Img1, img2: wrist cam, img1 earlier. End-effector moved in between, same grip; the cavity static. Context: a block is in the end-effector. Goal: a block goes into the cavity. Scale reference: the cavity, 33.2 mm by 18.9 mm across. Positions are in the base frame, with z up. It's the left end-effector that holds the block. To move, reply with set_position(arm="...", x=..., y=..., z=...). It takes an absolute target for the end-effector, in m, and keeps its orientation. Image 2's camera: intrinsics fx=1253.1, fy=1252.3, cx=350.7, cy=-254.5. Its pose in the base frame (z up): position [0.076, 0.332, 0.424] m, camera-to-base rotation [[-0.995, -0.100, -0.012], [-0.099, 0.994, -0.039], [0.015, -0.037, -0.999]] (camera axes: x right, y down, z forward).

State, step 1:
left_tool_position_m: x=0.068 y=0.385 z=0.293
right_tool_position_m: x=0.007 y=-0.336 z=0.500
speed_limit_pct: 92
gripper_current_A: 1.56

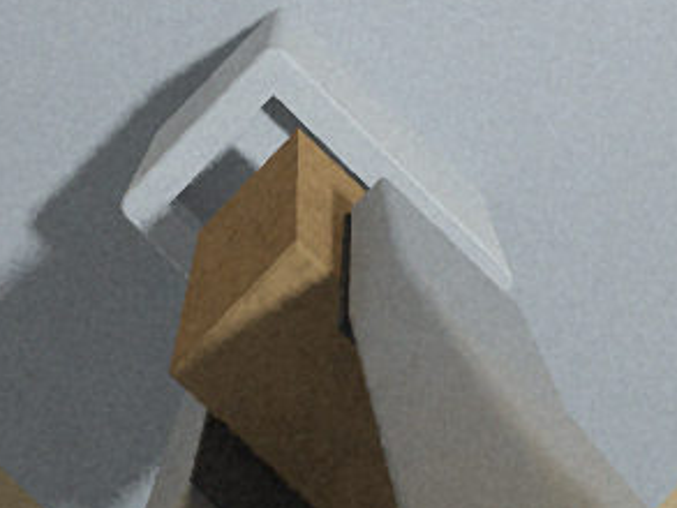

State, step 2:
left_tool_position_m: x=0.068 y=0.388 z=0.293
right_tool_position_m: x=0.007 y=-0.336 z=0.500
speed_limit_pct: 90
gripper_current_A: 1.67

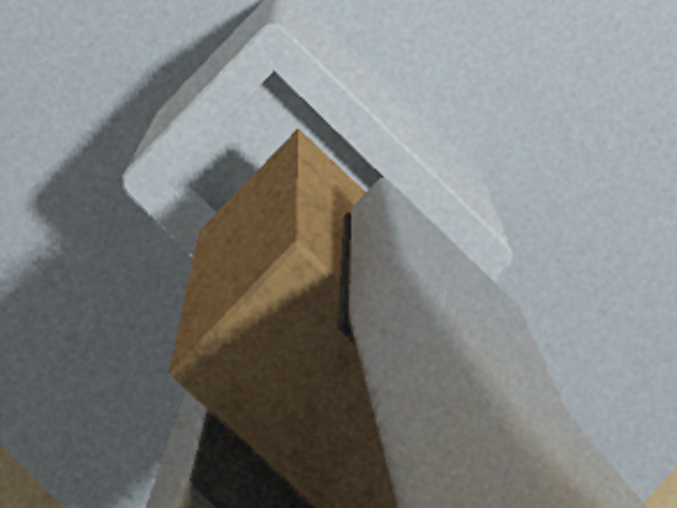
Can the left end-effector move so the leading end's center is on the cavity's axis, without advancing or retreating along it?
set_position(arm="left", x=0.071, y=0.386, z=0.293)
